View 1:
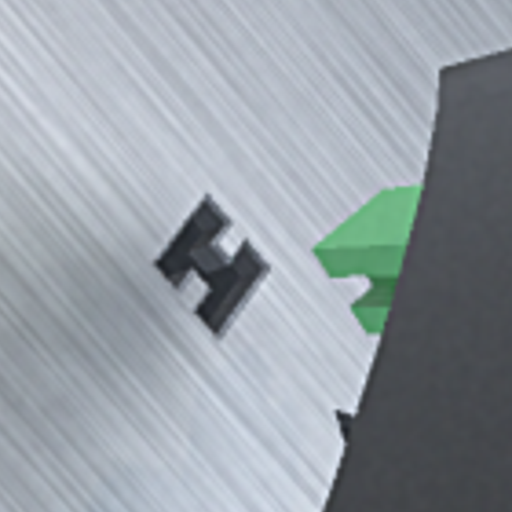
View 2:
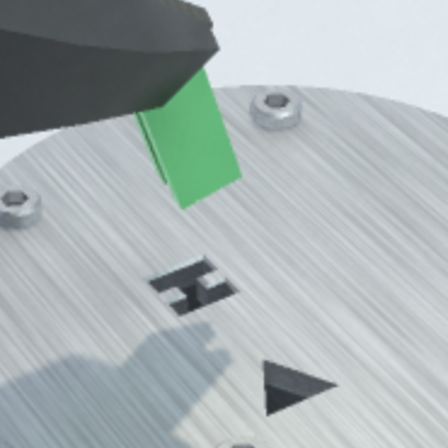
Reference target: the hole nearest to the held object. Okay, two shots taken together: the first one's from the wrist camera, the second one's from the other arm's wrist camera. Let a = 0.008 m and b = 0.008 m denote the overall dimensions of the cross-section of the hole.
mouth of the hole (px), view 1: [213, 266]
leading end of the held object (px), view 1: [373, 261]
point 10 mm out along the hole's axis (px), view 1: [286, 242]
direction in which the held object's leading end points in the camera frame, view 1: [-0.39, 0.24, 0.89]
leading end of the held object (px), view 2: [199, 176]
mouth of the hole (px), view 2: [191, 284]
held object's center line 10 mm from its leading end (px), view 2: [173, 107]
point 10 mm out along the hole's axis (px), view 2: [190, 216]
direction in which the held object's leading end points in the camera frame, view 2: [0.32, 0.52, 0.79]
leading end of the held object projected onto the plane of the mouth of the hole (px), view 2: [201, 301]
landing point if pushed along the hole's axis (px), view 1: [234, 301]
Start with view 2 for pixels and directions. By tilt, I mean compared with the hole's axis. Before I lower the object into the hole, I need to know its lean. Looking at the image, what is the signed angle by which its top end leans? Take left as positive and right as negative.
16°
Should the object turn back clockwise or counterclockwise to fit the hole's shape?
counterclockwise
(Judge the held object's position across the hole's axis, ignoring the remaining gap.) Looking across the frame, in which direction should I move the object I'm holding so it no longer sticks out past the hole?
To the left.
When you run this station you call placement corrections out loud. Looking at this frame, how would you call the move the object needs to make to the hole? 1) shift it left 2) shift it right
1
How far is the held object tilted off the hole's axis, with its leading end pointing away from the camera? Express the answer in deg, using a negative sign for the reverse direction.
+6
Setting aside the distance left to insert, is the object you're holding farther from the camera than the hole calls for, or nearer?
Nearer
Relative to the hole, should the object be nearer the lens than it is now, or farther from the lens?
Farther
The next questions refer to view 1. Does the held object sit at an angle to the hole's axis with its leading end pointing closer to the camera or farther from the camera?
farther
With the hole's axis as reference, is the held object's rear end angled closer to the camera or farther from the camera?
closer
